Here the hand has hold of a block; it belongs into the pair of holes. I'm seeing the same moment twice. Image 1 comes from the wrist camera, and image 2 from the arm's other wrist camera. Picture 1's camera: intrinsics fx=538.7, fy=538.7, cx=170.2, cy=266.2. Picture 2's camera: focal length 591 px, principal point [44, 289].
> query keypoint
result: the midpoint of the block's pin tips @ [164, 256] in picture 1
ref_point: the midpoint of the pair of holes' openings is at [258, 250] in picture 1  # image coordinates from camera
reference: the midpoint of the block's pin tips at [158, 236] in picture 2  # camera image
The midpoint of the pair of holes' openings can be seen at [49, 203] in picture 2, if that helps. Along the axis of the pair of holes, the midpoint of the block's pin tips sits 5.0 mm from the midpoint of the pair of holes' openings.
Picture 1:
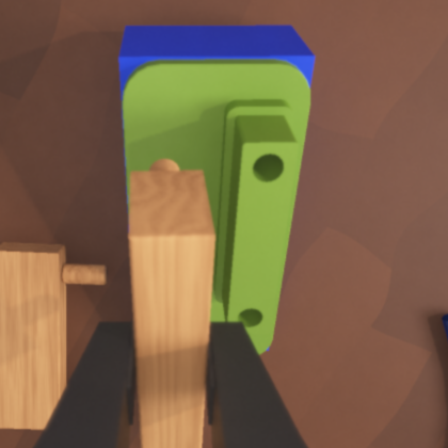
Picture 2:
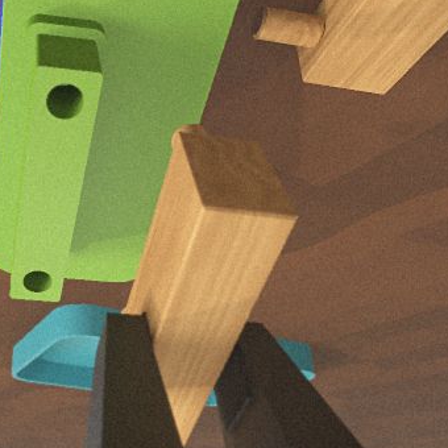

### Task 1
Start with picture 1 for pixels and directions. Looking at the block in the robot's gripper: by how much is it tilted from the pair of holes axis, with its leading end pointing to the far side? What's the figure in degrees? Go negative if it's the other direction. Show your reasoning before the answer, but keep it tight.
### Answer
Leading end at [164, 256]
30 mm back along its center line: [170, 353]
If it were straight, that would be at [165, 351]
The difference has a component of 2.7 px to the far side
At about 3.76 px/mm, that's 2.7 / 3.76 = 0.7 mm
Its back end leans asin(0.7 / 30) = 1° that way, so its leading end points to the near side
=> -1
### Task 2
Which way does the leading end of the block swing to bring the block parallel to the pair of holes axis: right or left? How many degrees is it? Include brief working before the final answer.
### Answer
Leading end at [164, 256]
30 mm back along its center line: [170, 353]
If it were straight, that would be at [165, 351]
The difference has a component of 4.4 px right
At about 5.3 px/mm, that's 4.4 / 5.3 = 0.8 mm
Its back end leans asin(0.8 / 30) = 2° that way, so its leading end points left
=> 2° right
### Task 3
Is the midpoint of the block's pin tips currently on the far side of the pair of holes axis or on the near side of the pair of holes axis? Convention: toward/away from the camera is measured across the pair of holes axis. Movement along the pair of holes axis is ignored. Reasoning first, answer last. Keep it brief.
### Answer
Picture 1: leading end at [164, 256], pair of holes at [258, 250]
Picture 2: leading end at [158, 236], pair of holes at [49, 203]
Let g be the gap along the axis, d the offset away from picture 1's camera, and s the offset to the right in picture 1
s ≈ -22.0 mm
In picture 1 it looks -3.9 mm out along the axis: 0.6 g + 0.79 d + 0.11 s = -3.9
In picture 2 it looks 7.4 mm out along the axis: 0.57 g - 0.82 d = 7.4
Solving: g = 4.9 mm, d = -5.6 mm
=> near side
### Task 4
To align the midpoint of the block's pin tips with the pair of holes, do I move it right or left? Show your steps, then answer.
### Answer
Leading end at [164, 256], pair of holes at [258, 250]
Gap along the axis ≈ 5.0 mm
Pushed straight in, it lands at [164, 244]
Its miss has a component of 92.0 px left
Scale that way ≈ 4.17 px/mm
Offset = 92.0 / 4.17 = 22.1 mm
=> right
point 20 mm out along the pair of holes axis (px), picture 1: [271, 305]
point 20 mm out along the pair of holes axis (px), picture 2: [51, 267]
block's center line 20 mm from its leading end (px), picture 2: [172, 303]
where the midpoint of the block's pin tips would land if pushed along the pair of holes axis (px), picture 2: [154, 221]
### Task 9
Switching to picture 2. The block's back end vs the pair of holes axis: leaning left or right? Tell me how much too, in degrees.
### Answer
1° left
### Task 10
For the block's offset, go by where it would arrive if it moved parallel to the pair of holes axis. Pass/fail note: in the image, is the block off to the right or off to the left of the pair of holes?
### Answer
Off to the right
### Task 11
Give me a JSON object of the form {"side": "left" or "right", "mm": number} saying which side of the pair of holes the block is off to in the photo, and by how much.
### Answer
{"side": "right", "mm": 21.0}
